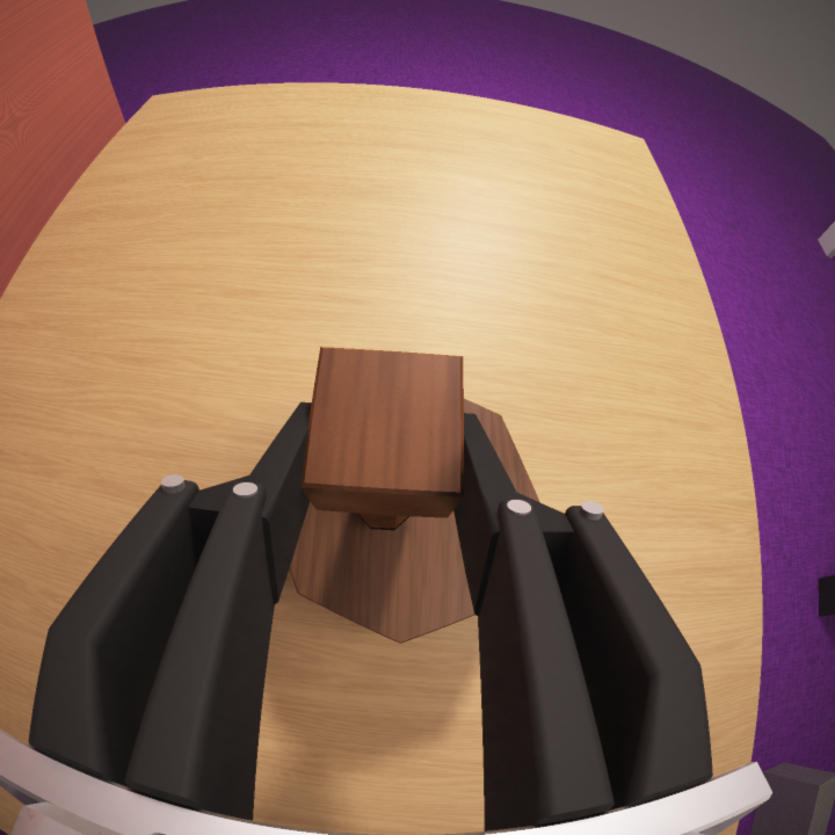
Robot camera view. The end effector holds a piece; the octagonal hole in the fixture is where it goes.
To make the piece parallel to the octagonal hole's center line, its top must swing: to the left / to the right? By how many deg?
Right, 0.6°

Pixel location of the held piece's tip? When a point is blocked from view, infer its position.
[384, 500]

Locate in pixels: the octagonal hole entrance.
[383, 501]

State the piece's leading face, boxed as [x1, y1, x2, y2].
[357, 475, 410, 526]

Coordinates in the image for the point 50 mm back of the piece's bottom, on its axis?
[385, 468]

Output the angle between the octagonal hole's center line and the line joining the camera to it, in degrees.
12.2°

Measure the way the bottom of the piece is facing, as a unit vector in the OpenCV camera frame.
[-0.08, 0.39, 0.92]

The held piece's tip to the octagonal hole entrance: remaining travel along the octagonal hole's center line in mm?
Can't tell exactly from nearly end-on: about 0 to 20 mm. A look from the side would help.

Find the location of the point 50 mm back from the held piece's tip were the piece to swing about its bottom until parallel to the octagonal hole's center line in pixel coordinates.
[386, 469]

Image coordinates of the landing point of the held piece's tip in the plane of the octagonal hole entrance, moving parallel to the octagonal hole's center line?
[383, 501]
